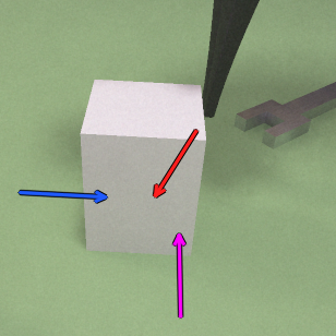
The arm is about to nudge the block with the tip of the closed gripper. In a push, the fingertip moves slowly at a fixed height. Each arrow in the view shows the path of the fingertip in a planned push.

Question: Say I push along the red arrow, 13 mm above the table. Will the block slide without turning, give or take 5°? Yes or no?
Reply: No
